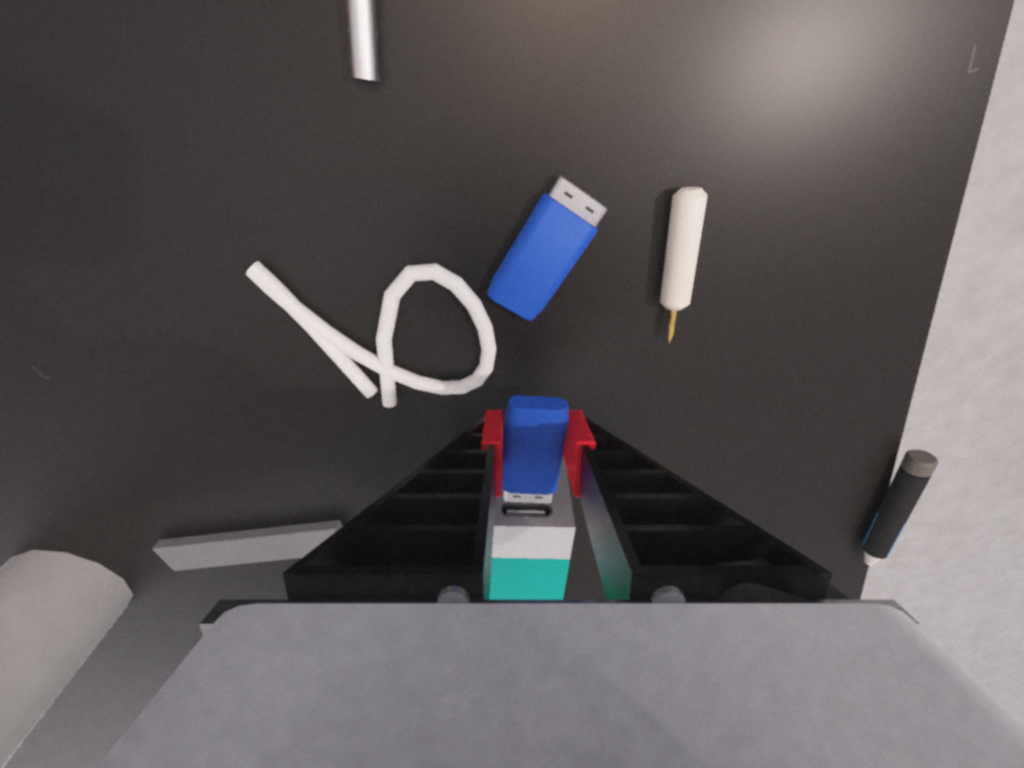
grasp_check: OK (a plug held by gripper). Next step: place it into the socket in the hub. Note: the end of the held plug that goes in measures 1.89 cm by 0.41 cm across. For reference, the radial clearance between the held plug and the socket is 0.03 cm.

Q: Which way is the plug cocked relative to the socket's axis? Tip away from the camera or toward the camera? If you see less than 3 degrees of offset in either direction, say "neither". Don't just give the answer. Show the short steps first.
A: If it were straight, the plug would be seen about 41° from end-on
It's seen about 43° from end-on
Its back end leans 43 - 41 = 2° away from the camera, so its tip points toward the camera
=> neither
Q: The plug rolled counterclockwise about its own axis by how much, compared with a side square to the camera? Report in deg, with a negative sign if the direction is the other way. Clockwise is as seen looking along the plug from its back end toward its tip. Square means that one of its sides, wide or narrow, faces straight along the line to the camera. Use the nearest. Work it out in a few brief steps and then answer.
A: Across its tip, its midline runs from x=502, y=497 to x=551, y=499
Square to the camera, that would run from x=503, y=495 to x=551, y=502
So it's rolled about 7° counterclockwise
=> +7
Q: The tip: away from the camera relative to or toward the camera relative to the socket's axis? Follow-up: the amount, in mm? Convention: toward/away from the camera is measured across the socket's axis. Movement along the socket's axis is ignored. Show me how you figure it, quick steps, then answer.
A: Tip at x=527, y=498, socket at x=525, y=510
Gap along the axis ≈ 8.5 mm
Pushed straight in, it lands at x=526, y=513
Its miss has a component of 3.1 px toward the camera
Scale that way ≈ 2.02 px/mm
Offset = 3.1 / 2.02 = 1.5 mm
=> toward, 1.5 mm
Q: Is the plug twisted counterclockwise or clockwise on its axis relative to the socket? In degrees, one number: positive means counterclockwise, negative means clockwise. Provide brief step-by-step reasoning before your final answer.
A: Across its tip, its midline runs from x=502, y=497 to x=551, y=499
Matched to the socket, that would run from x=502, y=497 to x=551, y=499
So it's rolled about 0°
=> 0
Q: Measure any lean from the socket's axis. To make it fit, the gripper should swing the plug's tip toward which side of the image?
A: Right
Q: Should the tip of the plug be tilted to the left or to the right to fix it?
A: The tip should be tilted to the right.
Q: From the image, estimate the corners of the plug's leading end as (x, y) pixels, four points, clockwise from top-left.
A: x=502, y=493, x=551, y=495, x=551, y=503, x=502, y=501
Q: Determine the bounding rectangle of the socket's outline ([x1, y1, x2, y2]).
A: [501, 505, 550, 515]
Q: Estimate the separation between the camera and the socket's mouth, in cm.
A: 17.4 cm
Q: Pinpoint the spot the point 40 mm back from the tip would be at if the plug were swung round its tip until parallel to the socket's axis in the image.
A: x=533, y=416
